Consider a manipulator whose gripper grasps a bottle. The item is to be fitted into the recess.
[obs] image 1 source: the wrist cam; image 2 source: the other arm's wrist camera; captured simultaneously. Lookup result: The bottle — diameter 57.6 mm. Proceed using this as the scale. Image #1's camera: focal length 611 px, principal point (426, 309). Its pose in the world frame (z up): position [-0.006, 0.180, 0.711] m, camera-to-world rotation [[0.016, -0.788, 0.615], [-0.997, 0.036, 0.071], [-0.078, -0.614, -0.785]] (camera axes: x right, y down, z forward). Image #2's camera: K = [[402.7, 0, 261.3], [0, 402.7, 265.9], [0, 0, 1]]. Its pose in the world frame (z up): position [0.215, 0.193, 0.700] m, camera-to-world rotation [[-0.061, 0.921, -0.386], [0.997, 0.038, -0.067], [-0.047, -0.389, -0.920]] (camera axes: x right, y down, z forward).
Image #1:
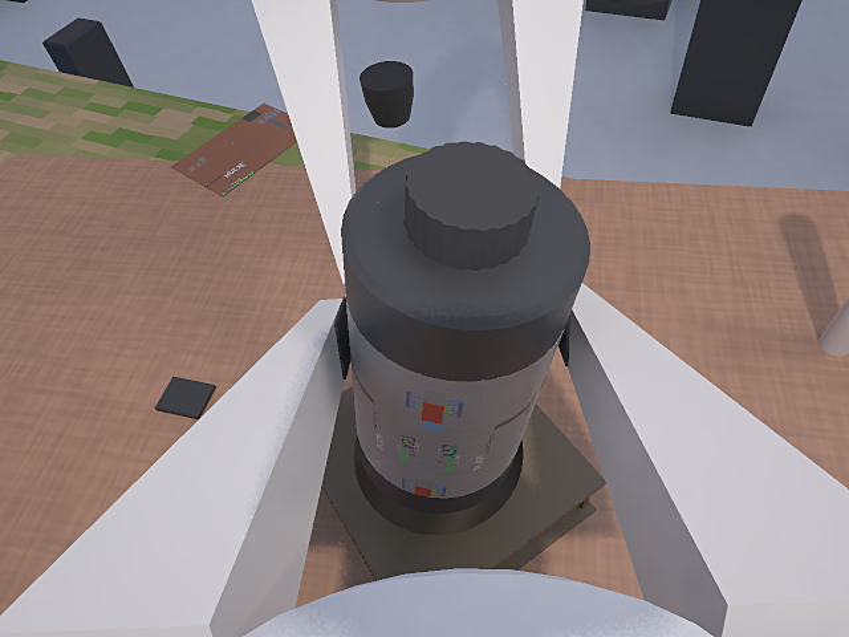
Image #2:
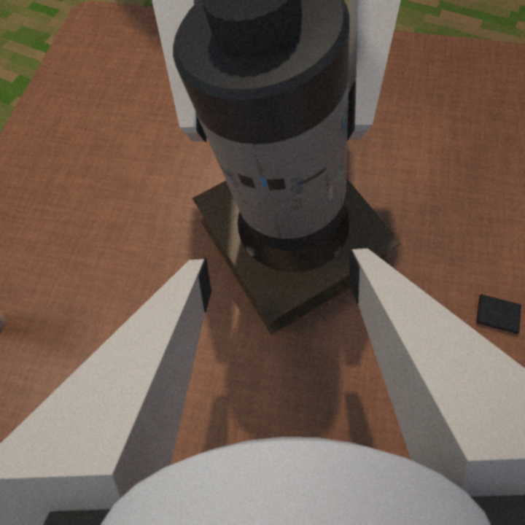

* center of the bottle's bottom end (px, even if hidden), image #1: (436, 438)
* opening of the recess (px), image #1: (437, 449)
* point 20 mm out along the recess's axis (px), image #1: (434, 425)
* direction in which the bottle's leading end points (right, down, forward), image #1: [-0.05, 0.62, 0.79]
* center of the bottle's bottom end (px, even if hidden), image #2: (293, 205)
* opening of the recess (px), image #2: (293, 221)
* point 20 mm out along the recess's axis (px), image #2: (293, 202)
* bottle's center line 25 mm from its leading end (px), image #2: (288, 179)
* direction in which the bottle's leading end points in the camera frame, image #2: [0.18, 0.39, 0.90]
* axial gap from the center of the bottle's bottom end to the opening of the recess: 13.6 mm
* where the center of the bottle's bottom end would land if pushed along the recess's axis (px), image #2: (292, 217)
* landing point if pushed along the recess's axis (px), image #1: (438, 454)

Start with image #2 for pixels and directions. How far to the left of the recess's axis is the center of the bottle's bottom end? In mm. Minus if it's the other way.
0.2

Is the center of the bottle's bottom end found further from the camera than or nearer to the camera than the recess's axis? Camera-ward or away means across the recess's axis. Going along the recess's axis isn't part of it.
further

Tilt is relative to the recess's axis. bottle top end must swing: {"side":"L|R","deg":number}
{"side":"R","deg":7}

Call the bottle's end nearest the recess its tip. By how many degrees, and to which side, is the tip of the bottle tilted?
7° to the right
